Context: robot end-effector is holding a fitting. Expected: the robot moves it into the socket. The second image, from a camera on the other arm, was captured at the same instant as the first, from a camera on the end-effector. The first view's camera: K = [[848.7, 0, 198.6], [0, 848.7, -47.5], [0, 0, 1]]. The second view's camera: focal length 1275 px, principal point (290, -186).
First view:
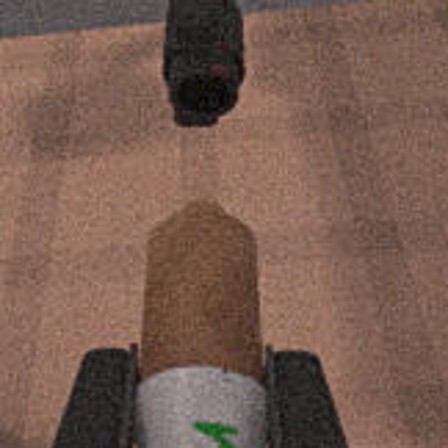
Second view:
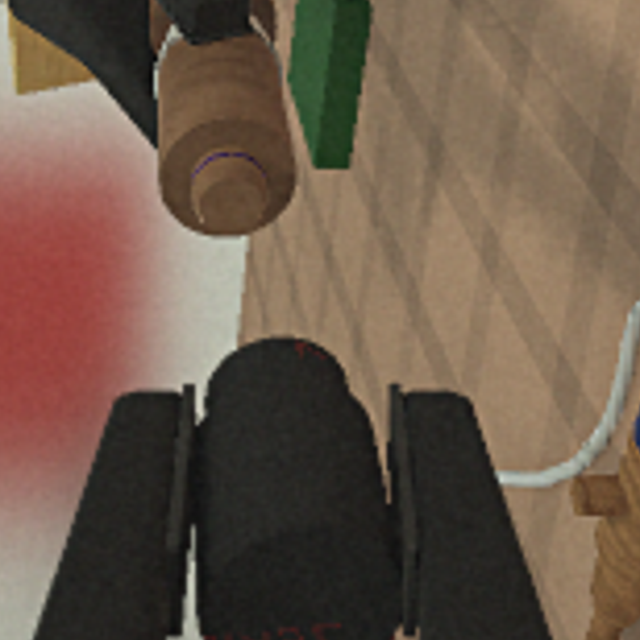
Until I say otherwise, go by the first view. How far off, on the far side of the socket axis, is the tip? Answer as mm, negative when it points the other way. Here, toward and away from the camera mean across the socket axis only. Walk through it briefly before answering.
The first view: tip at (202, 216), socket at (203, 95)
The second view: tip at (231, 205), socket at (276, 393)
Let g be the gap along the axis, d the offset away from the first view's camera, and s the offset to the right in the first view
s ≈ -0.1 mm
In the first view it looks 19.8 mm out along the axis: 0.68 g + 0.73 d = 19.8
In the second view it looks -2.6 mm across the axis (right is positive): 1.0 d - 0.1 s = -2.6
Solving: g = 31.9 mm, d = -2.6 mm
So: -2.6
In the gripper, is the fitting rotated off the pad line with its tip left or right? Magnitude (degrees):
0°
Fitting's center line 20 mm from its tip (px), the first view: (201, 327)
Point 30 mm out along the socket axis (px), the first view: (202, 218)
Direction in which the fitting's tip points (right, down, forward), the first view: [0.01, -0.55, 0.83]
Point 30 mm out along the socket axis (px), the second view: (253, 213)
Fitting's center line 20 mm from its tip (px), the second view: (222, 120)
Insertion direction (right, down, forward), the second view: [0.10, 0.30, -0.95]
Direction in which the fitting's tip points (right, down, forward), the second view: [0.10, 0.30, -0.95]
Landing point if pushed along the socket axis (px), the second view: (249, 394)
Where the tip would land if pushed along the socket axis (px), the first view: (203, 85)
